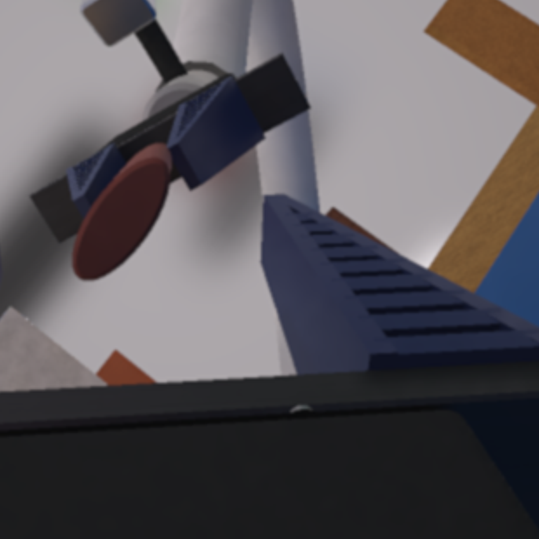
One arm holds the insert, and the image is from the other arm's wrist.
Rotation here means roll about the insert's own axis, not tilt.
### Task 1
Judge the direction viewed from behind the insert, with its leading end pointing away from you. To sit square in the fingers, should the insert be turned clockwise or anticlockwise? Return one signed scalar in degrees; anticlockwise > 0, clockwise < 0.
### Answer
25.3

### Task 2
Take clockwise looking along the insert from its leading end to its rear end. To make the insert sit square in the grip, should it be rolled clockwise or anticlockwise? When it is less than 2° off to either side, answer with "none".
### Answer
Clockwise

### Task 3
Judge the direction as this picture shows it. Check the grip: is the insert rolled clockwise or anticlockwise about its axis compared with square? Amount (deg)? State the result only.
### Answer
Anticlockwise, 25.3°

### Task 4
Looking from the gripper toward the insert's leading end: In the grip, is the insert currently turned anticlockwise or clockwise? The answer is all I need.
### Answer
Clockwise
